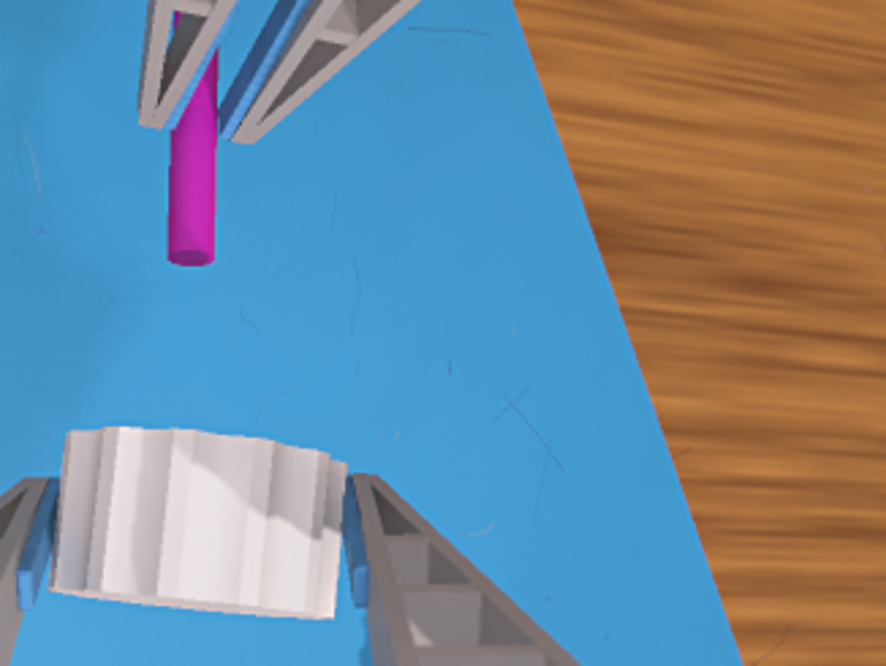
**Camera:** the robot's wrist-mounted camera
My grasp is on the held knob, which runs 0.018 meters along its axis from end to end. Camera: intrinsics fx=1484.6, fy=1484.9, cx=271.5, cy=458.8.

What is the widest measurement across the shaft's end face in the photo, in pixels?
48 px

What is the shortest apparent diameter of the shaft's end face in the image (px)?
17 px

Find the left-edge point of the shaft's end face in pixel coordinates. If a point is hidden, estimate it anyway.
(166, 257)

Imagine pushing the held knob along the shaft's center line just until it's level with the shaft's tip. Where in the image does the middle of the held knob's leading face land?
(210, 252)

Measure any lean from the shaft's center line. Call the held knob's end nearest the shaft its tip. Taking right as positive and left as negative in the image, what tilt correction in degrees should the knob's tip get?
-4.7°

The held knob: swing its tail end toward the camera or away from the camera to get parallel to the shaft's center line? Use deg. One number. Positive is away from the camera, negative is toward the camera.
-5.0

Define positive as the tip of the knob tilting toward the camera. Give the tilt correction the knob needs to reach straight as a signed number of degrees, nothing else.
-5.0

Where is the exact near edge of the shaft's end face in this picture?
(190, 250)

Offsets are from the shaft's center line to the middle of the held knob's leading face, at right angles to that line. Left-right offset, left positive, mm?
-2.4 mm

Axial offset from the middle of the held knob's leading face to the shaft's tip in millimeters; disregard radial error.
24.9 mm

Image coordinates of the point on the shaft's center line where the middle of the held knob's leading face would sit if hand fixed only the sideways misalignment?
(185, 457)

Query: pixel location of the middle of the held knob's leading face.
(205, 452)
